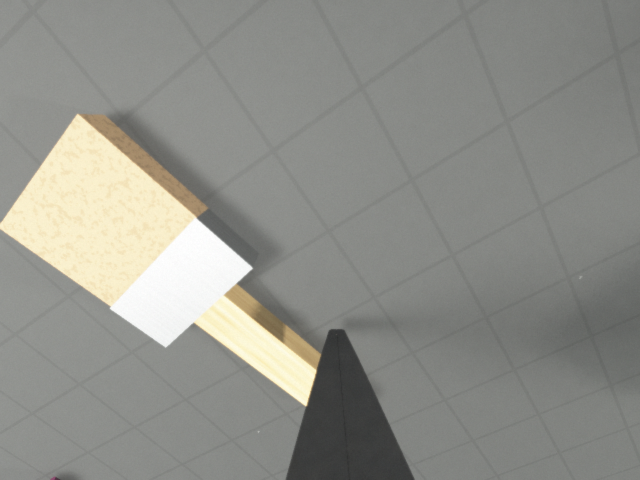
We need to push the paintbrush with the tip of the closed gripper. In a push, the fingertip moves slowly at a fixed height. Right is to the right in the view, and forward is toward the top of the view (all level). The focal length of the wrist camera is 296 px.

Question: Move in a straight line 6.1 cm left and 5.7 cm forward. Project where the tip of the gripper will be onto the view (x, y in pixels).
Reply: (167, 204)

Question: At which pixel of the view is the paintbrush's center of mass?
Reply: (197, 288)

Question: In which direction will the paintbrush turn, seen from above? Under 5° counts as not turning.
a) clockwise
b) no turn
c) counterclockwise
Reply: c
